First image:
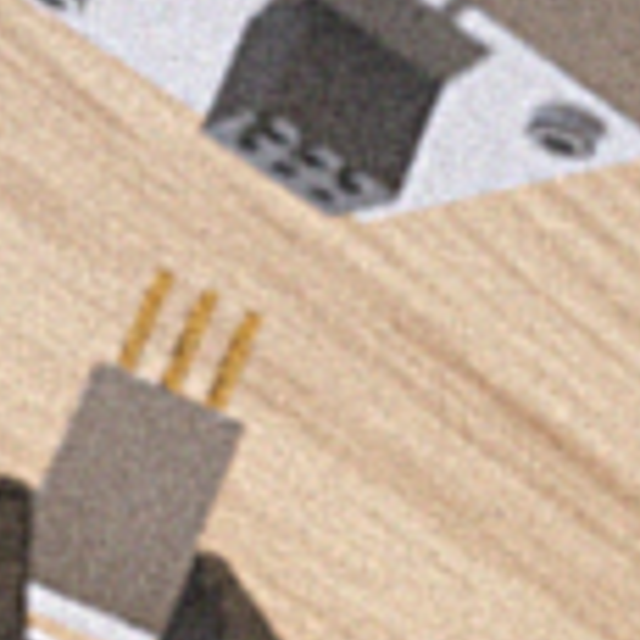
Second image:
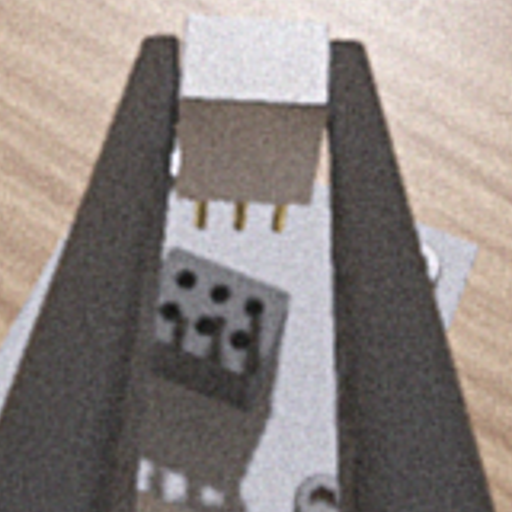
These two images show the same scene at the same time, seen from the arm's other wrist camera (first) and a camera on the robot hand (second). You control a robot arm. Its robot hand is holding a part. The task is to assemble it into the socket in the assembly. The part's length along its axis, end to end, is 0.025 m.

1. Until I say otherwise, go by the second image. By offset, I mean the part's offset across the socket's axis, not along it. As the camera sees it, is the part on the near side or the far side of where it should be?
the far side

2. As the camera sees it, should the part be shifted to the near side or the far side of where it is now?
the near side

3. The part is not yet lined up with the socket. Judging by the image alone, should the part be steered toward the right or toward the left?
Toward the left

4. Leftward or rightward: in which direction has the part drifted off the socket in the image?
Rightward

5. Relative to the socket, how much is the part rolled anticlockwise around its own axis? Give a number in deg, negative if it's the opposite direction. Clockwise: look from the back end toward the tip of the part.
21.5

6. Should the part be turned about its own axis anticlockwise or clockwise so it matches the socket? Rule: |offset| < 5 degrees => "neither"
Clockwise
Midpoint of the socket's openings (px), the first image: (298, 166)
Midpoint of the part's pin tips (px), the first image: (206, 299)
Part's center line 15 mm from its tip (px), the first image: (128, 485)
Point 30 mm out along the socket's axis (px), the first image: (139, 546)
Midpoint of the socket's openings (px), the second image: (212, 309)
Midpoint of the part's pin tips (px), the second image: (239, 207)
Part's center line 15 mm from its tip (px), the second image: (249, 124)
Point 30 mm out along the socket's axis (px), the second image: (226, 154)
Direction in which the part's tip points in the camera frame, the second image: [-0.11, 0.57, 0.81]
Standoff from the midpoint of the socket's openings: 9.8 mm
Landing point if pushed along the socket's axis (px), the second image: (234, 254)
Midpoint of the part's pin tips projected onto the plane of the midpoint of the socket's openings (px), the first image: (256, 181)

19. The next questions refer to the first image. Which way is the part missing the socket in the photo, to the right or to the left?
It's missing it to the left.

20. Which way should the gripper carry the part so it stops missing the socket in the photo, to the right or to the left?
It should carry it to the right.
